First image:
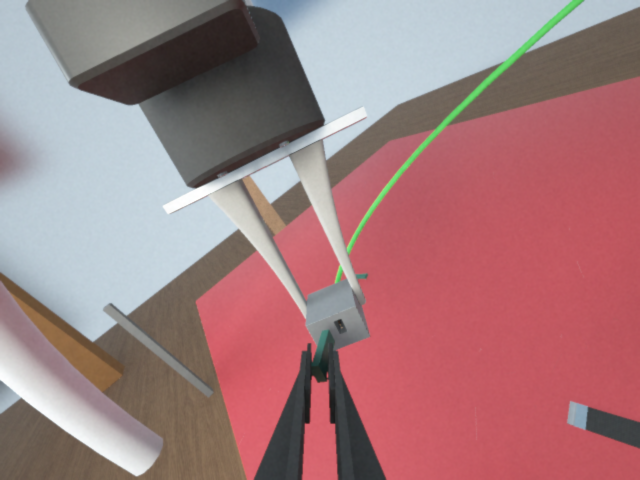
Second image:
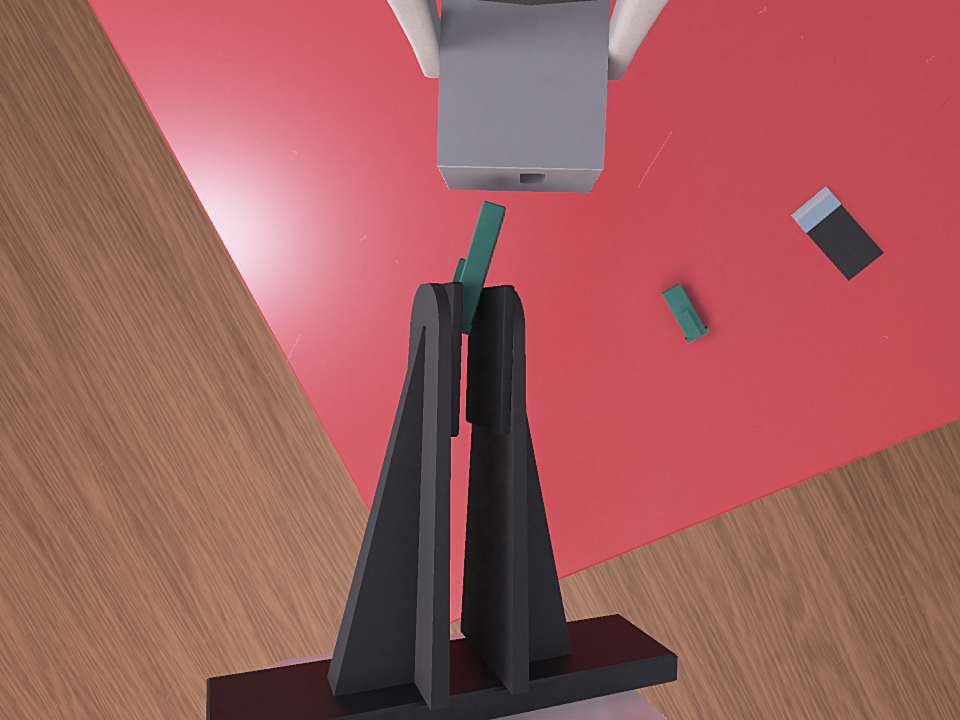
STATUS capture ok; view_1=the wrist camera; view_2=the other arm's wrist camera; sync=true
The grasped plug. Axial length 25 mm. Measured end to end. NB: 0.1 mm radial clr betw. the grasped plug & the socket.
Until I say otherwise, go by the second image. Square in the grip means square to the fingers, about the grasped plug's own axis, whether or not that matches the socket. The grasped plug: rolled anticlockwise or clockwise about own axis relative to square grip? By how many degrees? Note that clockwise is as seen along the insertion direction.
anticlockwise, 24°
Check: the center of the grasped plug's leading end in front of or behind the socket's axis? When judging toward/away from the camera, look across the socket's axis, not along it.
in front
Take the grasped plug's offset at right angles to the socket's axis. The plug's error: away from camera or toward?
Toward the camera.
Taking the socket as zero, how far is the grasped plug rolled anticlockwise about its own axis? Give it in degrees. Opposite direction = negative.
-2
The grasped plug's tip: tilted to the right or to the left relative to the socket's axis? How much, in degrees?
right, 15°
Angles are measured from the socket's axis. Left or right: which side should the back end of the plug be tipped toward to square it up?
Right
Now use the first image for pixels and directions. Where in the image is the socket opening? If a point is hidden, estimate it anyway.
[340, 326]
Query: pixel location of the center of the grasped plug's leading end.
[328, 336]
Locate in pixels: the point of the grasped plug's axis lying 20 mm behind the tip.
[320, 365]
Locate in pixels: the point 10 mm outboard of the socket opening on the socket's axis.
[342, 338]
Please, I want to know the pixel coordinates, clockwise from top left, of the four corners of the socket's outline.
[333, 321], [341, 318], [347, 331], [340, 334]
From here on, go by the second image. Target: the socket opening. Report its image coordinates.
[532, 178]
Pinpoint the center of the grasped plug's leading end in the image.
[494, 206]
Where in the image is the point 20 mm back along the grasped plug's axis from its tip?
[465, 306]
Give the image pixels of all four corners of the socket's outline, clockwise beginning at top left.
[520, 173], [545, 173], [543, 183], [519, 183]
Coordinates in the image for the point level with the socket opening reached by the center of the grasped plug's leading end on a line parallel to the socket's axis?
[495, 176]
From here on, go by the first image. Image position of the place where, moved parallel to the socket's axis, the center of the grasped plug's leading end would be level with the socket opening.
[328, 329]
